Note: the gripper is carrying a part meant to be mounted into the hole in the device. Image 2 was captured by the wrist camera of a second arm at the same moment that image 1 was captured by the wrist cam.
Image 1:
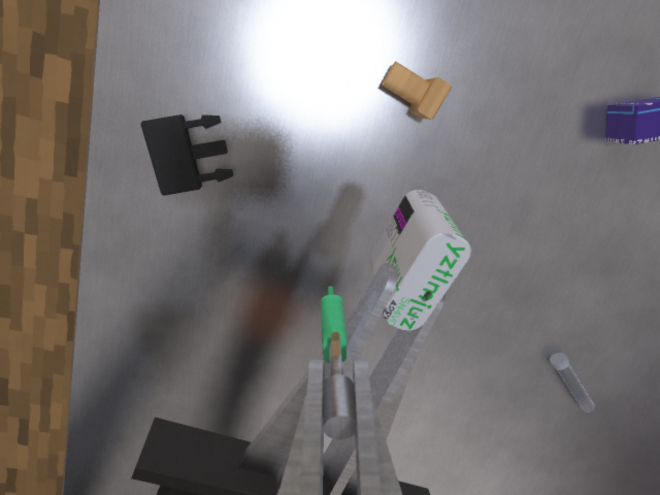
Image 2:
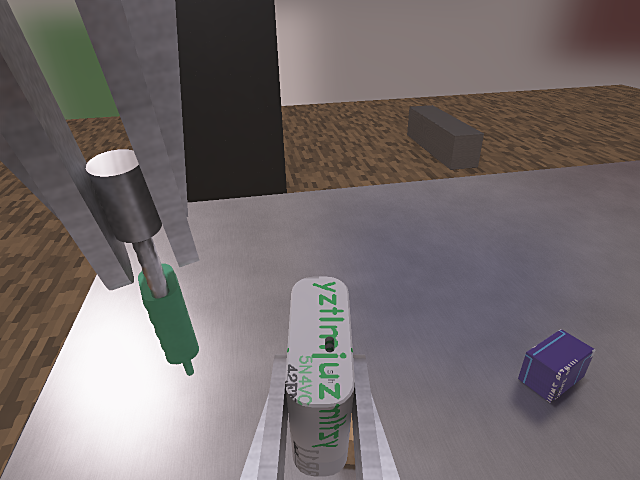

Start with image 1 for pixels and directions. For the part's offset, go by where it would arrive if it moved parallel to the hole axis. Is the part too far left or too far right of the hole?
left
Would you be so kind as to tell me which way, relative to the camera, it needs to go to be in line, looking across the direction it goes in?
Away from the camera
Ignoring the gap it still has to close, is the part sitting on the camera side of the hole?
Yes
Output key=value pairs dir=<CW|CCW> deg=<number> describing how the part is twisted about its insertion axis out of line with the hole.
dir=CCW deg=25.9
